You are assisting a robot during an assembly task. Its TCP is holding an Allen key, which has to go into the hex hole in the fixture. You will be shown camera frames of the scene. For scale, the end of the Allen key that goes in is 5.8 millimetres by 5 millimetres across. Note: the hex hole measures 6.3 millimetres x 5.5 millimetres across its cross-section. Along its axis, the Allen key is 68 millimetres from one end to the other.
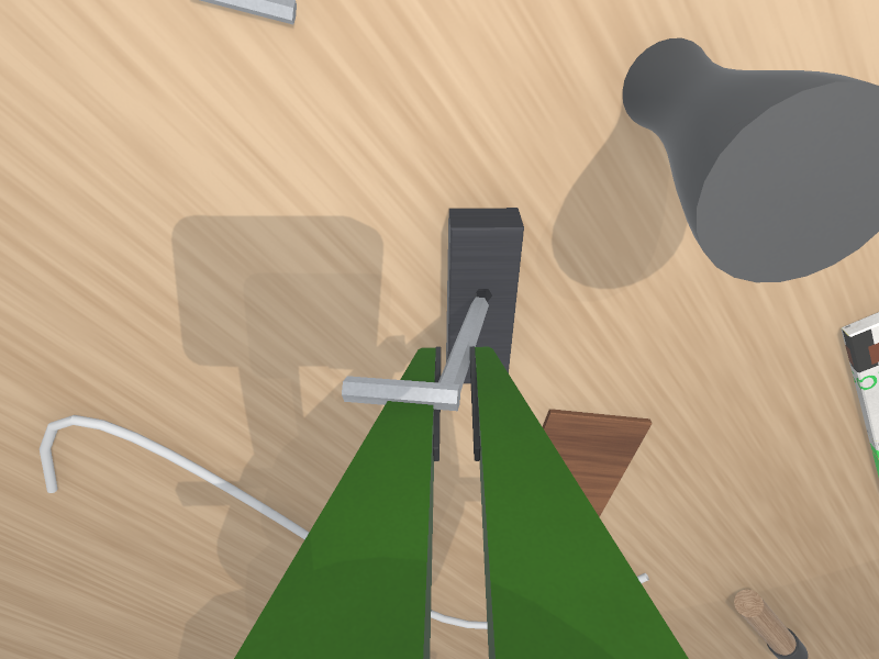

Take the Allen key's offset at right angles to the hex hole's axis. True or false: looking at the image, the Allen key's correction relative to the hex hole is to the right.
True

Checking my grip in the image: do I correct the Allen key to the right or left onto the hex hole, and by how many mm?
Right, 1.4 mm

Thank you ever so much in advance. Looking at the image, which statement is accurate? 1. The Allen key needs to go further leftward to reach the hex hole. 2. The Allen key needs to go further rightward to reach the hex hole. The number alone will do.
2

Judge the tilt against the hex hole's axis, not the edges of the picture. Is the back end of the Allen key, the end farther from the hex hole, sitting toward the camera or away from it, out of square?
Toward the camera

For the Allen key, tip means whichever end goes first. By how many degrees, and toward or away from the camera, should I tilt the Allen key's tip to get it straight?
18 degrees, toward the camera.

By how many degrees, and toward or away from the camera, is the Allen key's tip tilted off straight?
18 degrees, away from the camera.

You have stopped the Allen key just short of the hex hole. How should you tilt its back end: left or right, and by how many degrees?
Right, 9°

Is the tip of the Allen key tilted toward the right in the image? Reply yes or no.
yes

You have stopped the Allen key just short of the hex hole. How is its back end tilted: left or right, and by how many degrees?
Left, 9°
